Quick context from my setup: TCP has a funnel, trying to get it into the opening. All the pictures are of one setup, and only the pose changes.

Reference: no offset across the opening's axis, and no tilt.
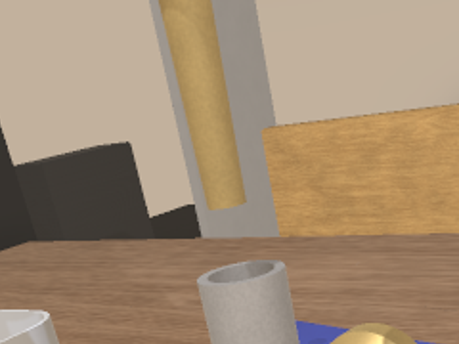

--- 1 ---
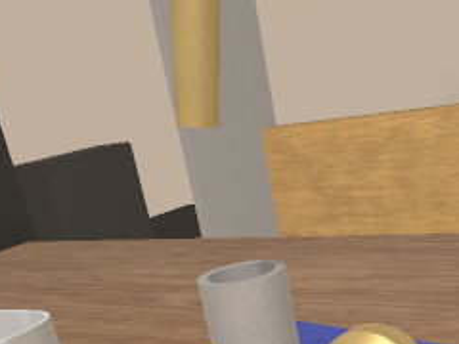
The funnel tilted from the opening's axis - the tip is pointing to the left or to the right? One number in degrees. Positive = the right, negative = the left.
-12

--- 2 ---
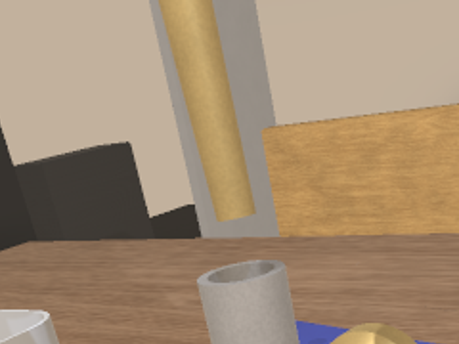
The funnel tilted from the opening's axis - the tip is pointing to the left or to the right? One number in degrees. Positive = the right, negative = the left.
2

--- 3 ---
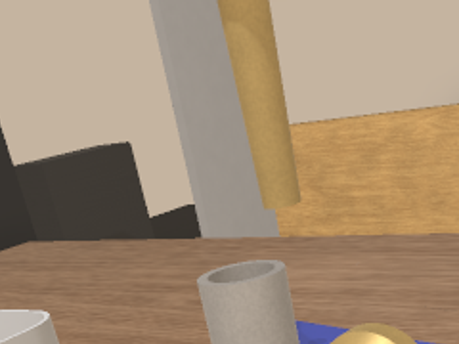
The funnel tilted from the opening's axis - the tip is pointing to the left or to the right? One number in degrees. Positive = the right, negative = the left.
1

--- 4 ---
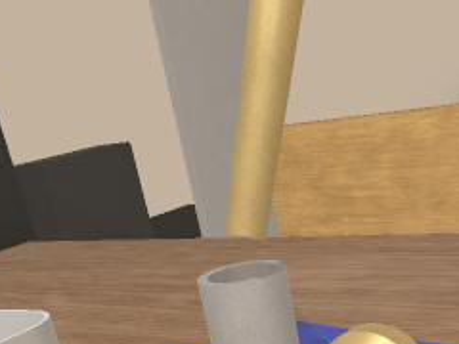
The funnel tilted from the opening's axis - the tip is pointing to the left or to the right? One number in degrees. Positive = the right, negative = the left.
-20

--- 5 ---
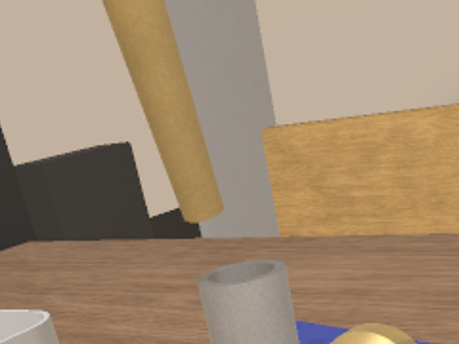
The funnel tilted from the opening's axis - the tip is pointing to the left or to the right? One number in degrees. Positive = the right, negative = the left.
5

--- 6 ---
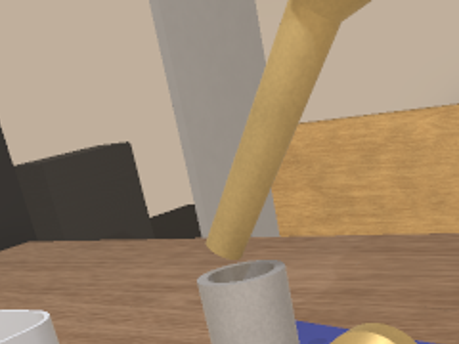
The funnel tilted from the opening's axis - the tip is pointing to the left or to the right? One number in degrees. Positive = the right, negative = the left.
-31

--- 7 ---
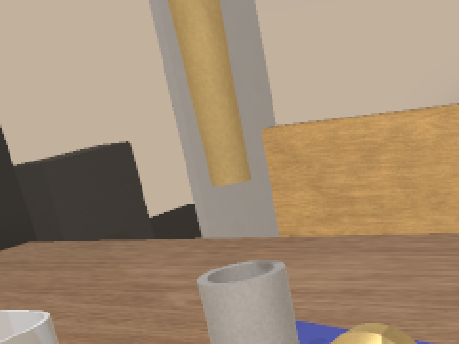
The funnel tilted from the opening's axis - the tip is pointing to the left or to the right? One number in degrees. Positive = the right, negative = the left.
0
